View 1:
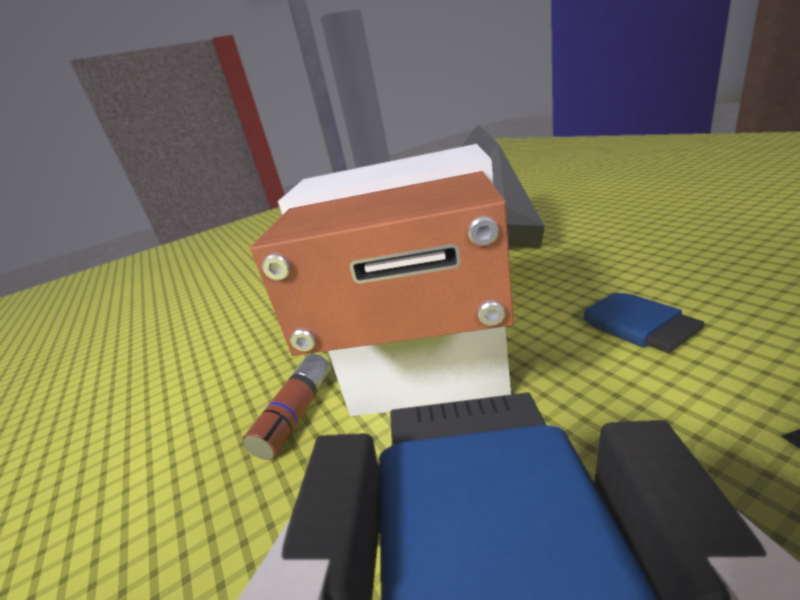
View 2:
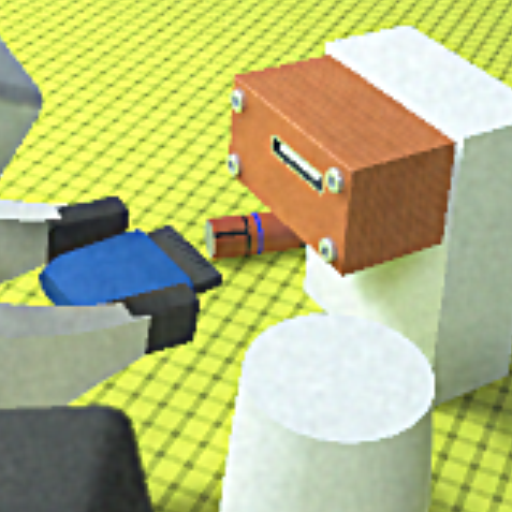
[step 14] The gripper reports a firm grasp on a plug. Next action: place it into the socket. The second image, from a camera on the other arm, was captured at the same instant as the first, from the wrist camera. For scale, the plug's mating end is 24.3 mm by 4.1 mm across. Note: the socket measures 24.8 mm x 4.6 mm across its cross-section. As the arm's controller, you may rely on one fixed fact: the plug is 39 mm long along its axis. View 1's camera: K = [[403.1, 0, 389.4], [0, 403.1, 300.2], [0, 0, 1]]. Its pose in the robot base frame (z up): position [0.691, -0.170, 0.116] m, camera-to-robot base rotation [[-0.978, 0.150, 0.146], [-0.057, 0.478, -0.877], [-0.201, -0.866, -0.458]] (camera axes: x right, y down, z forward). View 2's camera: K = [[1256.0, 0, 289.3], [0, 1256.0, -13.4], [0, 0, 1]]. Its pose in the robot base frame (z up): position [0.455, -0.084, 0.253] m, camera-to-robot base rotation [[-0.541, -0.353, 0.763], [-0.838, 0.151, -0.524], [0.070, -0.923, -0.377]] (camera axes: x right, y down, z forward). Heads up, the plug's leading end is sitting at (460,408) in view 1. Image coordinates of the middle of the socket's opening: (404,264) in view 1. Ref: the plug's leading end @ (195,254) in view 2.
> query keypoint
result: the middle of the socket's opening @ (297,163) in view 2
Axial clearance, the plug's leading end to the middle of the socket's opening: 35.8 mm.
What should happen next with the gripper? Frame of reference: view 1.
Tilt the plug's rear end 5.4 deg to the left, pivoting on its leading end. Roll it 4.1 deg anticlockwise, as seen from its rear end. Move the plug 0.010 m to the left and 0.012 m nearer to the camera. Then push it straight in.
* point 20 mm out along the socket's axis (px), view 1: (401,305)
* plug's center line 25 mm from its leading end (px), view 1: (500,555)
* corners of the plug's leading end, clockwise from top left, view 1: (389,408), (530,390), (529,409), (392,426)
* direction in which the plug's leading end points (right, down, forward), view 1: [-0.04, -0.46, 0.89]
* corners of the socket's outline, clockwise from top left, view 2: (273,136), (323,177), (321,192), (272,150)
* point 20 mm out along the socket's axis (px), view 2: (234,180)
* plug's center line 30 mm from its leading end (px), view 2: (94,292)
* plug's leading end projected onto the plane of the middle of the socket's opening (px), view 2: (309,220)
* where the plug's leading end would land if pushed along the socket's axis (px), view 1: (446,307)
